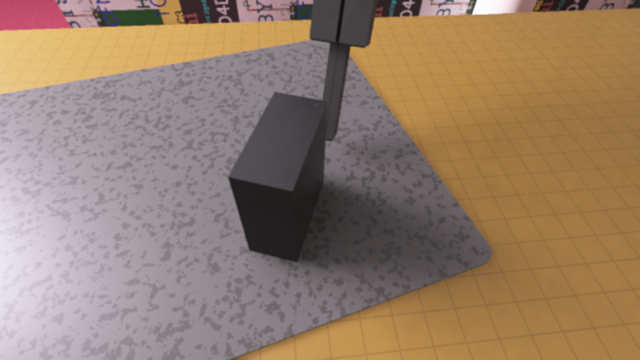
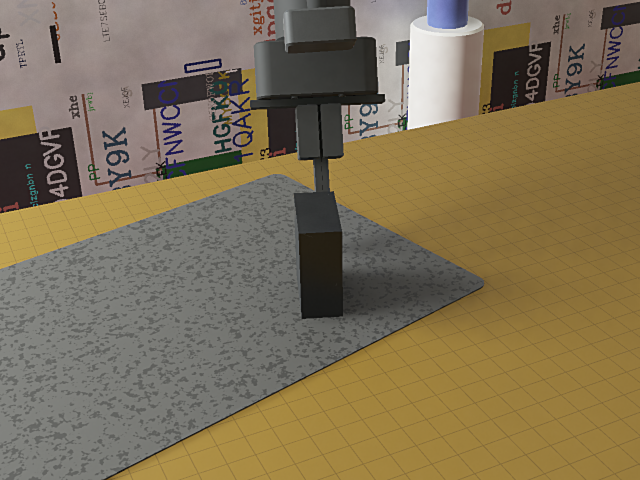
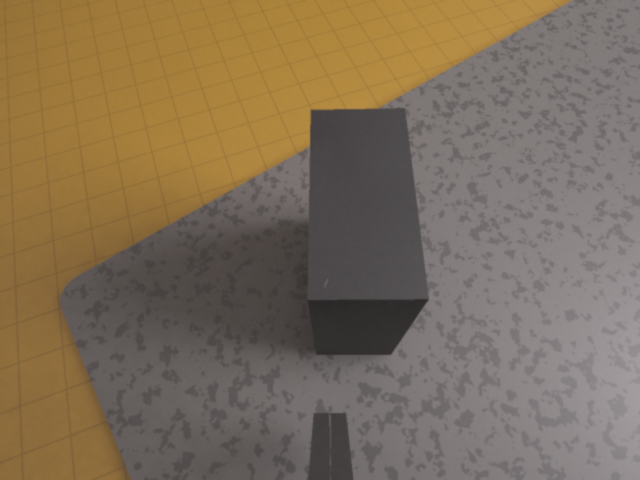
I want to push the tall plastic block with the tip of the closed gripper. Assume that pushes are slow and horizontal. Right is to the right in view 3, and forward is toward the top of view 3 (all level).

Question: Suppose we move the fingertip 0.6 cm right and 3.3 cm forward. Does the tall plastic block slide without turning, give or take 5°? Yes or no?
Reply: Yes
